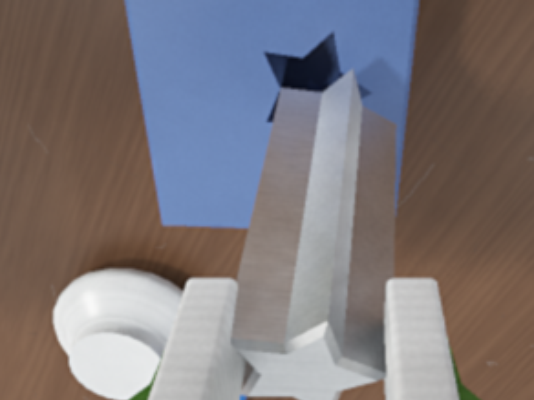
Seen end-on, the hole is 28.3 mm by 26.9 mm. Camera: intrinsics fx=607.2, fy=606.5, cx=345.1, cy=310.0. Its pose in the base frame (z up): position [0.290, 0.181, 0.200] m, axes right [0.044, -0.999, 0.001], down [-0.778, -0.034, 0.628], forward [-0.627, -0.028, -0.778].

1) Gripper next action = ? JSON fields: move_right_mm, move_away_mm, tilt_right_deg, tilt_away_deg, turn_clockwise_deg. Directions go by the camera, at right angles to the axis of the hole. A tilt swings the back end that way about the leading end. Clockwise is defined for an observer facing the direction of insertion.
{"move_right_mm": -5.7, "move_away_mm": -2.3, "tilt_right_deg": 2, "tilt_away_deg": -13, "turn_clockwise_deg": 3}
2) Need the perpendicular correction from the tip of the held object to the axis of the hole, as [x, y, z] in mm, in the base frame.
[2.6, 5.5, 0.0]
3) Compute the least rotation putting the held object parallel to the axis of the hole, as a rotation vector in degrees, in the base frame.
[3, 13, 0]
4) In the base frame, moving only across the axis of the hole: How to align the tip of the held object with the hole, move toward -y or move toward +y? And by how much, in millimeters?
+y, 5.5 mm
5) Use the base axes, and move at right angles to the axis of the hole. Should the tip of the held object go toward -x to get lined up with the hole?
No
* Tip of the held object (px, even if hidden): [334, 119]
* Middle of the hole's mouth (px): [313, 90]
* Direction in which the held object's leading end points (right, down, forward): [0.06, -0.78, 0.62]
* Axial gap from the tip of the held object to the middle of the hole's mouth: 11.6 mm
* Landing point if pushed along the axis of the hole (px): [335, 101]
